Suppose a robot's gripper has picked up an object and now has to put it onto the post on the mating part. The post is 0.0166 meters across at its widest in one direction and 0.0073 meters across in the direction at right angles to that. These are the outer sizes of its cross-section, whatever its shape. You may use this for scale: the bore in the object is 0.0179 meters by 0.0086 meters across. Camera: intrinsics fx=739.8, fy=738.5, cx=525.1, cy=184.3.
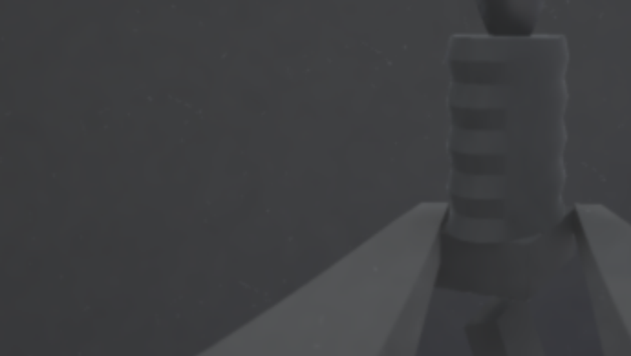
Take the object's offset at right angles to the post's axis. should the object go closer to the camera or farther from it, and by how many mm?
farther from the camera, 6.5 mm
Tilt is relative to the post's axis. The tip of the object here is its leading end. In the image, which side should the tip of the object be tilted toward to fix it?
Right
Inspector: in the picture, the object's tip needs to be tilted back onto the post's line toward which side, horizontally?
Right
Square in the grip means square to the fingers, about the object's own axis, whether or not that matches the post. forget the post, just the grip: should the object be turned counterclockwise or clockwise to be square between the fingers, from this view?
counterclockwise
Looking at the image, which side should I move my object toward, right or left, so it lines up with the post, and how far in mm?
Left, 4.7 mm
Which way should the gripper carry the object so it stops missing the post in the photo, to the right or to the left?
It should carry it to the left.
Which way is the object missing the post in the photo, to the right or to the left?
It's missing it to the right.
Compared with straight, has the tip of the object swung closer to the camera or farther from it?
farther
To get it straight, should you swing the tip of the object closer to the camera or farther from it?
closer
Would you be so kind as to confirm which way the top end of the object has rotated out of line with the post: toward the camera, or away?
Toward
